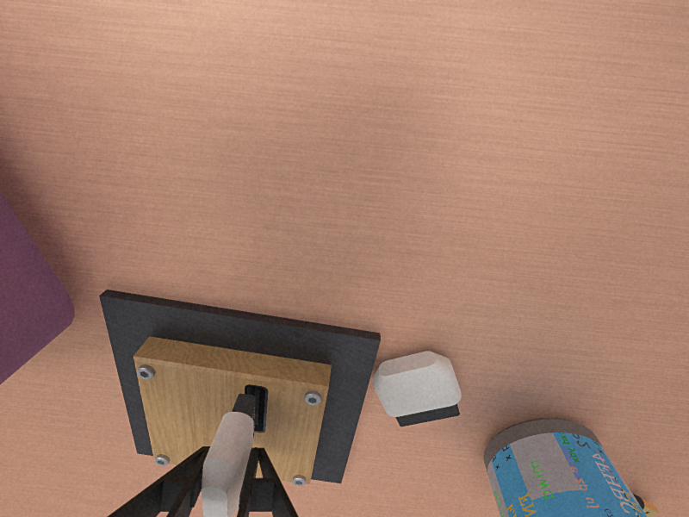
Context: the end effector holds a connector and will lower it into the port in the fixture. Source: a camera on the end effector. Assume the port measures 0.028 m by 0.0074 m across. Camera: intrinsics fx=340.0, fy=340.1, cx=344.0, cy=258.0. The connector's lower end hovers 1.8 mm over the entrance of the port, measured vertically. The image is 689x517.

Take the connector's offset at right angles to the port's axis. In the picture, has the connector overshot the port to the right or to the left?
It has overshot to the left.

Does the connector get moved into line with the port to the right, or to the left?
right

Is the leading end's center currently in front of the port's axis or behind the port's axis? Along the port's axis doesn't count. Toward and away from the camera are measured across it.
behind

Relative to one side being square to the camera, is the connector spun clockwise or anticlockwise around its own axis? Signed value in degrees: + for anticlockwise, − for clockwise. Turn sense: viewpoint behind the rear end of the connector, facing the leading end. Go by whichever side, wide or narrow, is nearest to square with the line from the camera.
11.2

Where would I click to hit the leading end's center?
(246, 416)

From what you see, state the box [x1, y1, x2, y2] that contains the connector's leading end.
[238, 392, 255, 437]

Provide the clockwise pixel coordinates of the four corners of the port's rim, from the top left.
(247, 385), (265, 388), (263, 431), (246, 429)

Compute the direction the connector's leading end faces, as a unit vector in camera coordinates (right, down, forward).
[0.06, -0.48, 0.88]

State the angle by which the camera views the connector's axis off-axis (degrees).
56.0

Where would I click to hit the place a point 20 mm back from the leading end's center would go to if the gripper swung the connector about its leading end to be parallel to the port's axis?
(229, 464)

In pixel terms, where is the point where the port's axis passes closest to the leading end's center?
(254, 413)

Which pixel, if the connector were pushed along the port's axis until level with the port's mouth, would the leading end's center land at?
(247, 412)

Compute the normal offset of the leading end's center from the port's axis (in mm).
3.9
